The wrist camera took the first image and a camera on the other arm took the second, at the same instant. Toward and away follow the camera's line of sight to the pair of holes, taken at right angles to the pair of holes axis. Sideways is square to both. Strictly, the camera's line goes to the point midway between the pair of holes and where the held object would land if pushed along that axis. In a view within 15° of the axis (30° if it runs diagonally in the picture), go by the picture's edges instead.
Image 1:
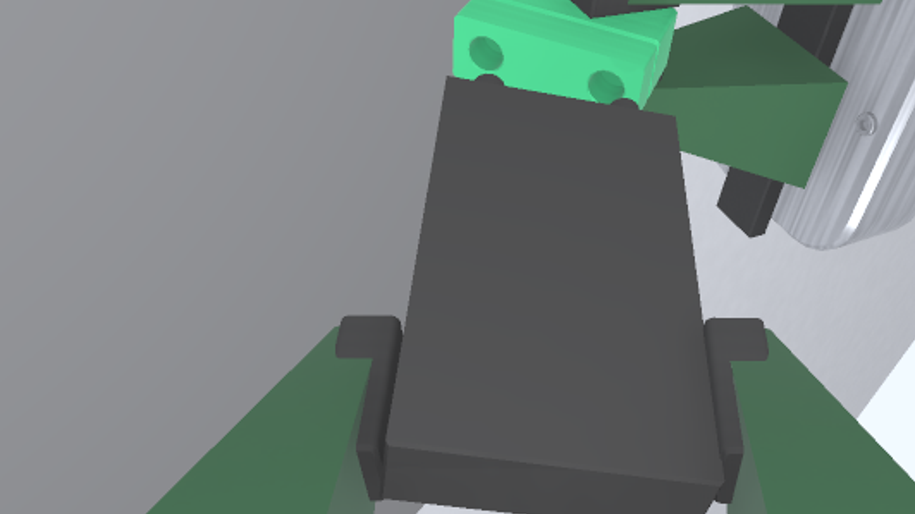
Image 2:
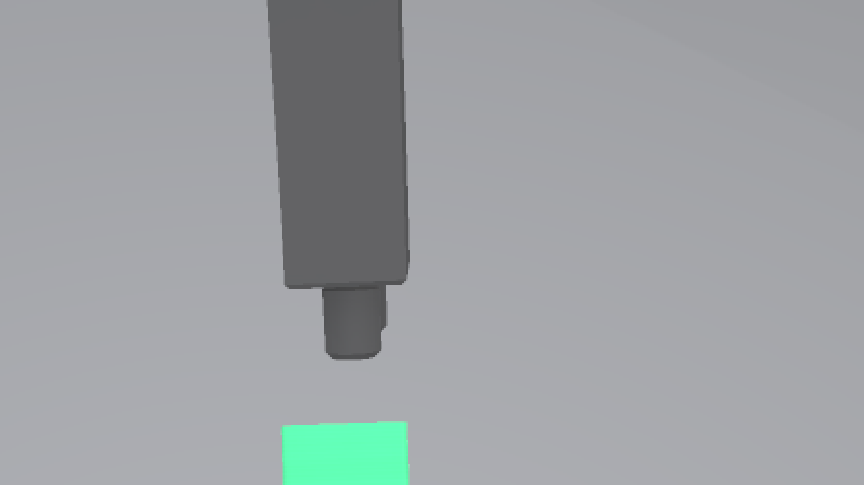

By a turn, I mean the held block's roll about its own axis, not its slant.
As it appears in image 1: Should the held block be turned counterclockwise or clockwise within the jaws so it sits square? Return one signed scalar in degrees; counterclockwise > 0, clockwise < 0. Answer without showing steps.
11
